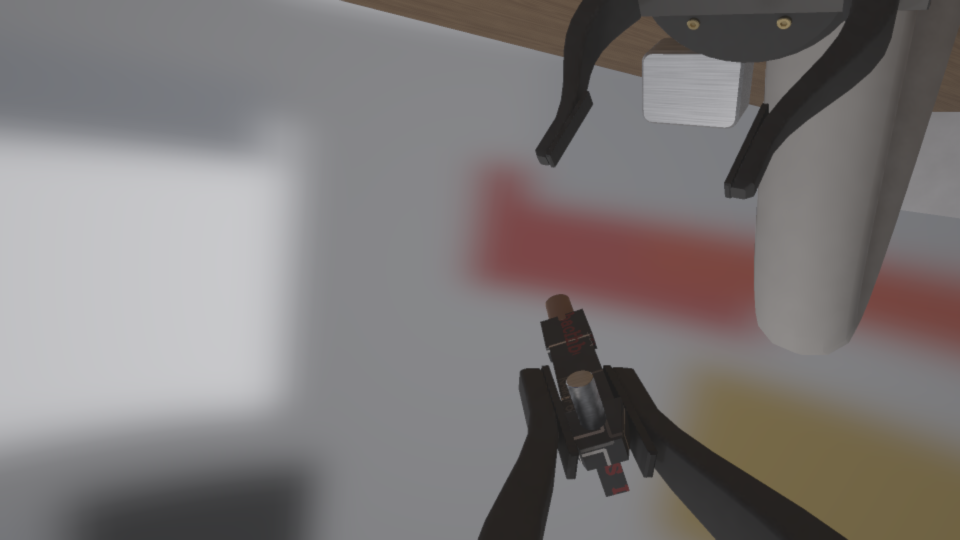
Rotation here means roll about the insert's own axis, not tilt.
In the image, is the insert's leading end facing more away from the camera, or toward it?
Away

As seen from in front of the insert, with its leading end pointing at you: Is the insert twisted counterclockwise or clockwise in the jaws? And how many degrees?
Clockwise, 21.4 degrees

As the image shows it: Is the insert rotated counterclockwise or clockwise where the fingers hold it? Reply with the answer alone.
Counterclockwise

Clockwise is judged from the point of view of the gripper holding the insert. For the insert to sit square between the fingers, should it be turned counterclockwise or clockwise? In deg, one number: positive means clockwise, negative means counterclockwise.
21.4

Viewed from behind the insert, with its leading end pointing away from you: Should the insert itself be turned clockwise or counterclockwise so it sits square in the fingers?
Clockwise
